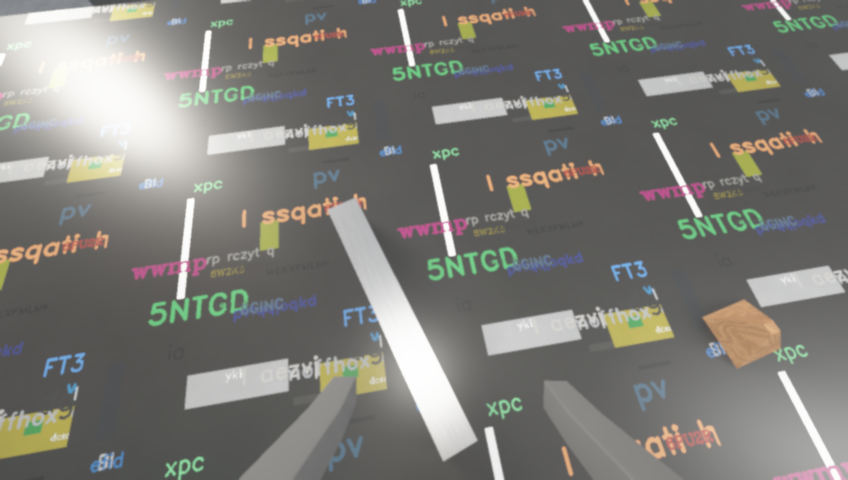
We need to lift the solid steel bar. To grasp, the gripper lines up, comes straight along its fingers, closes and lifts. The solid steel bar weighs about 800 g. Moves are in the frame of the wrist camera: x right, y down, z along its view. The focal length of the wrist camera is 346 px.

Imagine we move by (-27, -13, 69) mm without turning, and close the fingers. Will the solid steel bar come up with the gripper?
No

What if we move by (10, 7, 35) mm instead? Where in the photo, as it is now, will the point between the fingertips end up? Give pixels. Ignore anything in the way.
(465, 375)

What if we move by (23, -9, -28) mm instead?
(532, 403)
